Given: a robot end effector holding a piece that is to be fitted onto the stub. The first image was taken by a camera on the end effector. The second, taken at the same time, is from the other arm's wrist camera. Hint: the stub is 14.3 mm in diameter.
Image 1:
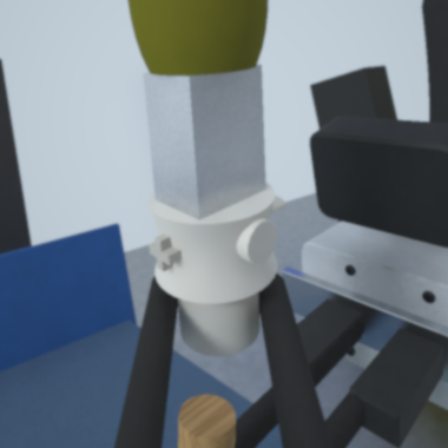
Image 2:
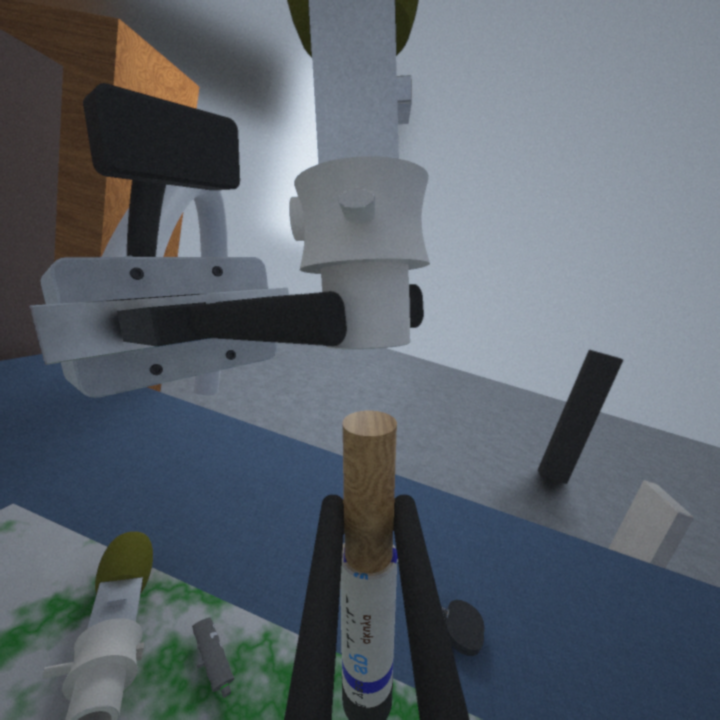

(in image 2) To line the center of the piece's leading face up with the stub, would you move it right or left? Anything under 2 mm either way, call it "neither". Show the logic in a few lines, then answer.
Leading end at [367, 344], stub at [369, 422]
Gap along the axis ≈ 22.0 mm
Pushed straight on, it lands at [367, 428]
Its miss has a component of 2.4 px left
Scale that way ≈ 3.87 px/mm
Offset = 2.4 / 3.87 = 0.6 mm
Final answer: neither
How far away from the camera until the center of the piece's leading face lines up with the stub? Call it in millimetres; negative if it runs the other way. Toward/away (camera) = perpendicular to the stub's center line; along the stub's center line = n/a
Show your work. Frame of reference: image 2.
Image 2: leading end at [367, 344], stub at [369, 422]
Image 1: leading end at [220, 327], stub at [207, 414]
Let g be the gap along the axis, d the offset away from image 2's camera, and s the offset to the right in image 2
s ≈ -0.6 mm
In image 2 it looks 18.1 mm out along the axis: 0.89 g + 0.46 d = 18.1
In image 1 it looks 18.1 mm out along the axis: 0.78 g - 0.44 d + 0.45 s = 18.1
Solving: g = 21.9 mm, d = -3.0 mm
Final answer: 3.0
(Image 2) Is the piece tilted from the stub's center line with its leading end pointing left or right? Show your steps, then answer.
Leading end at [367, 344]
50 mm back along its center line: [358, 114]
If it were straight, that would be at [369, 95]
The difference has a component of 11.8 px left
At about 4.88 px/mm, that's 11.8 / 4.88 = 2.4 mm
Its rear end leans asin(2.4 / 50) = 3° that way, so its leading end points right
Final answer: right
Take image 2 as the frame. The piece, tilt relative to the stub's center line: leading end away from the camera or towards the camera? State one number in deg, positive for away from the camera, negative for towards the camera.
-10
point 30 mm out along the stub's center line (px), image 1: [210, 299]
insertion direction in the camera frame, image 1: [-0.03, 1.00, 0.07]
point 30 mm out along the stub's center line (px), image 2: [370, 308]
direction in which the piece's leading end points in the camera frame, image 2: [0.04, 0.99, 0.14]
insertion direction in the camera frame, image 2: [0.00, 0.95, 0.30]
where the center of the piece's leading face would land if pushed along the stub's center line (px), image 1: [217, 410]
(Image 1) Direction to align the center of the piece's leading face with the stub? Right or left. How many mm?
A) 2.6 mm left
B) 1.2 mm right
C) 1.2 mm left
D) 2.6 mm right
A
